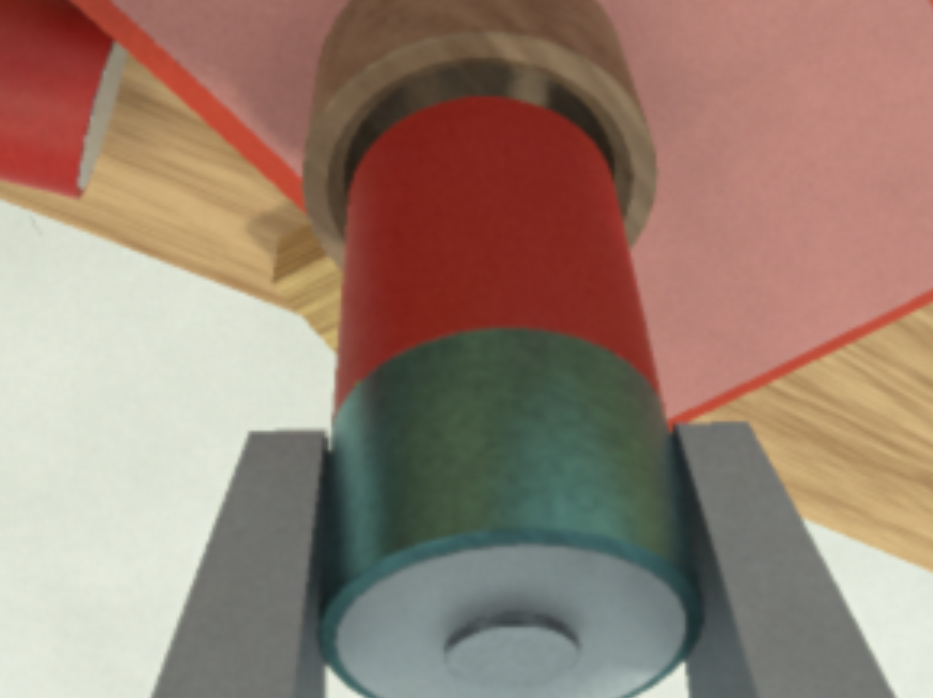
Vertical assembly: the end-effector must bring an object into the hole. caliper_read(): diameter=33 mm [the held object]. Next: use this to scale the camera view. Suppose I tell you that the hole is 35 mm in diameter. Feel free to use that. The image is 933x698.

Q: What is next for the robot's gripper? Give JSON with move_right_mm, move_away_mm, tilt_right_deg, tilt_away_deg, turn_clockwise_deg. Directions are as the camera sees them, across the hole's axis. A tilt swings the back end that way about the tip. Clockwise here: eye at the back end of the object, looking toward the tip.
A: {"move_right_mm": 0.0, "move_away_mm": 0.4, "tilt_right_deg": 0, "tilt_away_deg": 0, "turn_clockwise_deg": 0}

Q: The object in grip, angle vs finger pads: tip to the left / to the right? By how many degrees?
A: 0°
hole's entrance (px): [480, 192]
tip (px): [482, 209]
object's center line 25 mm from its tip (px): [492, 349]
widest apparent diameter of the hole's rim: 274 px
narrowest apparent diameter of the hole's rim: 221 px
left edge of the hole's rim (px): [344, 203]
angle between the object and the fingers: 3°
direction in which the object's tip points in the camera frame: [0.00, -0.74, 0.67]
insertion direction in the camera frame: [0.00, -0.74, 0.67]
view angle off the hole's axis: 36°
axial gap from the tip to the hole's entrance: 4.2 mm
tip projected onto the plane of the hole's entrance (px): [480, 189]
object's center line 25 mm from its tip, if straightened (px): [492, 349]
